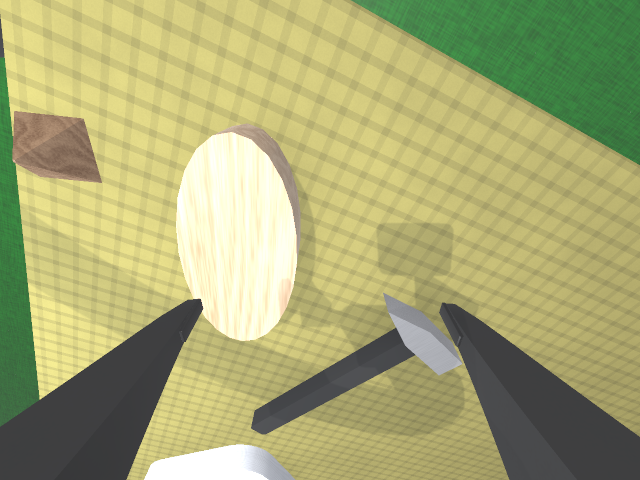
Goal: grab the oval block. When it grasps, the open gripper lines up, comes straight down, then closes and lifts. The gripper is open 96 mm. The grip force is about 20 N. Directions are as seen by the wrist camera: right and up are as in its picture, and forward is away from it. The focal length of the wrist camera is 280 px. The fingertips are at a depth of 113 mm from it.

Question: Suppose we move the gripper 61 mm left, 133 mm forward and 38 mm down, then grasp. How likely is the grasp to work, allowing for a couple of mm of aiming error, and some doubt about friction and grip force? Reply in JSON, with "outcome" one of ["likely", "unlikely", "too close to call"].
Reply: {"outcome": "unlikely"}

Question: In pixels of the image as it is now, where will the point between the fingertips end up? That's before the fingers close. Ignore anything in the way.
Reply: (250, 313)

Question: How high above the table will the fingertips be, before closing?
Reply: 19 mm

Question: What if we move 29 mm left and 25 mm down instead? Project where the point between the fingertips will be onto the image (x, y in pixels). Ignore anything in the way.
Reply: (248, 368)

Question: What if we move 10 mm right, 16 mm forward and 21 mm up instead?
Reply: (343, 251)
